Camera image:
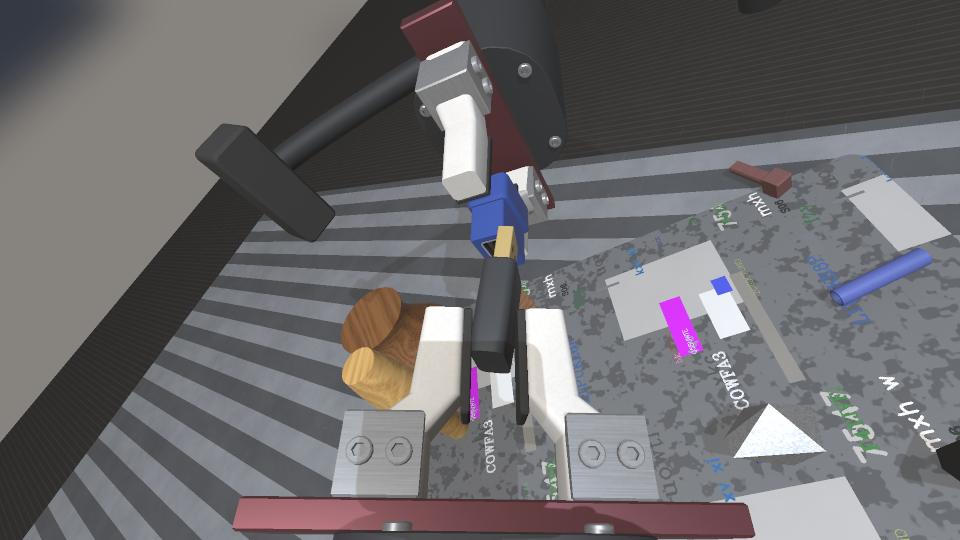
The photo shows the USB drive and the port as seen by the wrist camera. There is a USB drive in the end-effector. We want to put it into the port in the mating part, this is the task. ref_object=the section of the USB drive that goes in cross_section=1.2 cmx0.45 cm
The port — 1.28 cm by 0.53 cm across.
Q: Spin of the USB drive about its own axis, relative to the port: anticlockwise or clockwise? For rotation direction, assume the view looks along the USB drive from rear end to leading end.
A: clockwise

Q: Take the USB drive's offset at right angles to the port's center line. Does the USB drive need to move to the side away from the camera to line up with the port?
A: Yes

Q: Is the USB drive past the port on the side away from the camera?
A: No

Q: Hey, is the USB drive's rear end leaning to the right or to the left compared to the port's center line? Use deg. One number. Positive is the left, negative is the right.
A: 7

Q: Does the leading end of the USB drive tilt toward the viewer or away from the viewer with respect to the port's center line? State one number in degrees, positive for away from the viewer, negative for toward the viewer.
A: -4

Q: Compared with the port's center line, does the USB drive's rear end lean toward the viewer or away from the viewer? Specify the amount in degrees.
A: away, 4 deg

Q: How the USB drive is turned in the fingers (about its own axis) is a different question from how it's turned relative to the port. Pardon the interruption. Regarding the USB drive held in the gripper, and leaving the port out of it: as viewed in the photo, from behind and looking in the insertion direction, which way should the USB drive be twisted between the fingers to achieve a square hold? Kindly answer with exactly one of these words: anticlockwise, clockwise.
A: clockwise

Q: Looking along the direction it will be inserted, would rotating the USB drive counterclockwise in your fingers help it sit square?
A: No

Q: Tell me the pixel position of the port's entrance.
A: (498, 253)

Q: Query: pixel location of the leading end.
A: (508, 237)

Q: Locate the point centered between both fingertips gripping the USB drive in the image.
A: (493, 317)

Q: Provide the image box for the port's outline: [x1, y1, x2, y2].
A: [482, 239, 514, 265]

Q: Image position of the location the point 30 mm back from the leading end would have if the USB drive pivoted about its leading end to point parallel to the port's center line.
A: (508, 329)

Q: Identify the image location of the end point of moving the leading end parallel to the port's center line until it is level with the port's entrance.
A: (508, 235)
